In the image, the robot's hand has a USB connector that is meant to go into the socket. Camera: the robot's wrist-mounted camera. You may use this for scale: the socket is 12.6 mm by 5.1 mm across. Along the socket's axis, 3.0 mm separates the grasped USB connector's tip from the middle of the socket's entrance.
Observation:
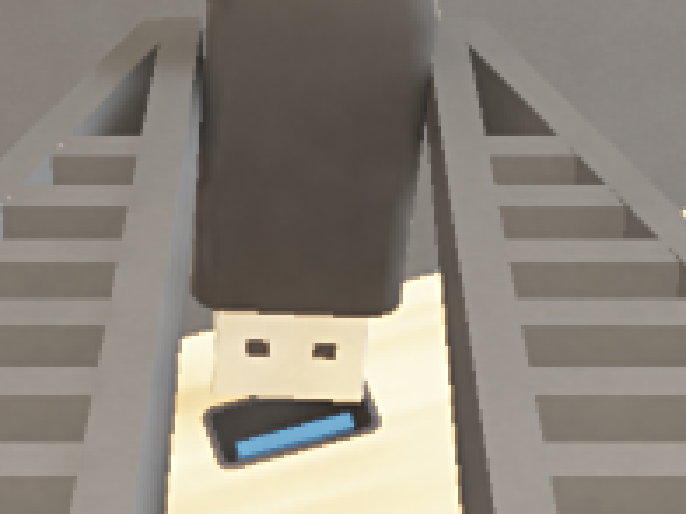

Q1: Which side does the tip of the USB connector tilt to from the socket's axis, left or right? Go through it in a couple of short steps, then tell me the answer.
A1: Tip at [286, 378]
30 mm back along its center line: [312, 95]
If it were straight, that would be at [283, 128]
The difference has a component of 29.5 px right
At about 13.67 px/mm, that's 29.5 / 13.67 = 2.2 mm
Its rear end leans asin(2.2 / 30) = 4° that way, so its tip points left
So: Left
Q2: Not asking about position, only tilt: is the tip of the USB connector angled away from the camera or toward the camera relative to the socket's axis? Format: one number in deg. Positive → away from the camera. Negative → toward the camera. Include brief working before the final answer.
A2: If it were straight, the USB connector would be seen about 36° from end-on
It's seen about 43° from end-on
Its rear end leans 43 - 36 = 7° away from the camera, so its tip points toward the camera
So: -7
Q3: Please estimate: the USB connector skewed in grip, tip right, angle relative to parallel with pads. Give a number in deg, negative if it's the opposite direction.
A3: -4
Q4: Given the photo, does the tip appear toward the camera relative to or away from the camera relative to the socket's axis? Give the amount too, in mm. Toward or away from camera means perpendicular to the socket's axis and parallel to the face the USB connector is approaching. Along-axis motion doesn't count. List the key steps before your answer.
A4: Tip at [286, 378], socket at [291, 419]
Gap along the axis ≈ 3.0 mm
Pushed straight in, it lands at [286, 401]
Its miss has a component of 18.6 px away from the camera
Scale that way ≈ 10.2 px/mm
Offset = 18.6 / 10.2 = 1.8 mm
So: Away, 1.8 mm
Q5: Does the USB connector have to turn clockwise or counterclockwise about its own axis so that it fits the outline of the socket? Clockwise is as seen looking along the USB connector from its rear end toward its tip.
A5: Counterclockwise
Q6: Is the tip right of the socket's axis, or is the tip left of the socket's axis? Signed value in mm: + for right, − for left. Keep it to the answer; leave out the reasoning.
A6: -0.4
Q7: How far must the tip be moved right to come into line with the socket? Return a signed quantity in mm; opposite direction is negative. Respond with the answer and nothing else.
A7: +0.4
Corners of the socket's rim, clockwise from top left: [208, 414], [355, 376], [375, 424], [226, 464]
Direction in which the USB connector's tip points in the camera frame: [-0.07, 0.81, 0.58]
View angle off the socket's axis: 35°
